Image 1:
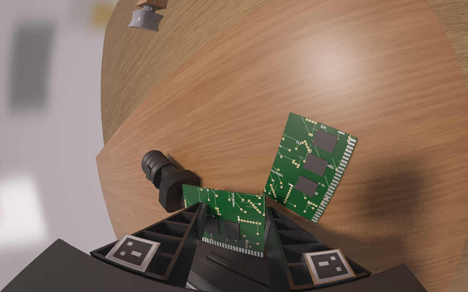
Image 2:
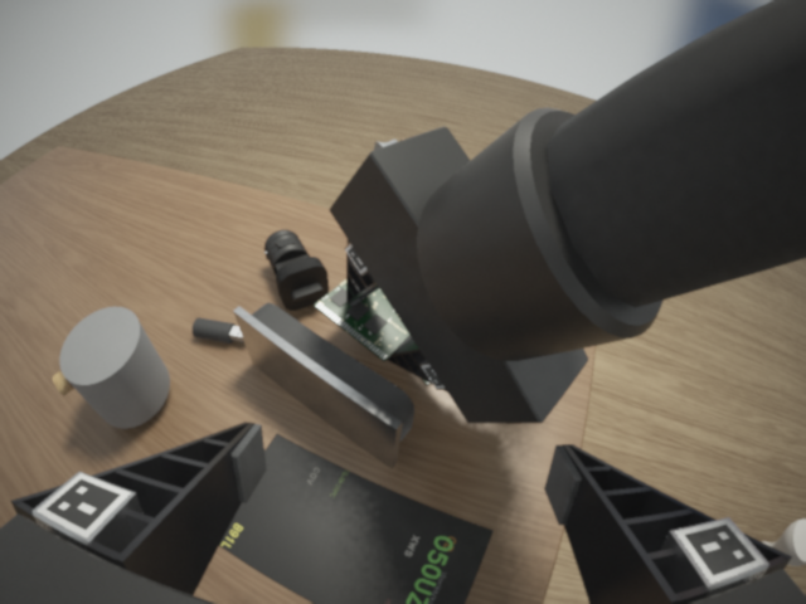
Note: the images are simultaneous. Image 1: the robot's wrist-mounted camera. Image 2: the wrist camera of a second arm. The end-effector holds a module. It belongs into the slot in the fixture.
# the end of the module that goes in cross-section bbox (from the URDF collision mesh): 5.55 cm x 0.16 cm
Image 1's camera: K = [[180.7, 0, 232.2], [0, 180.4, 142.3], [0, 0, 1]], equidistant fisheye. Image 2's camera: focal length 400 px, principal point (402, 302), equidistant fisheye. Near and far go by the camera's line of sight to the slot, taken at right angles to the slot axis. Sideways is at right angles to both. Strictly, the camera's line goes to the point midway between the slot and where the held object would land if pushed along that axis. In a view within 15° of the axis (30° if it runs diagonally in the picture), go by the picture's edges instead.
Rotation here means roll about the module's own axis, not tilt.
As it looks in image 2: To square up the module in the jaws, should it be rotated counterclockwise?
no

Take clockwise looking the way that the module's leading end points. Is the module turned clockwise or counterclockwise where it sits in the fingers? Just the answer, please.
clockwise
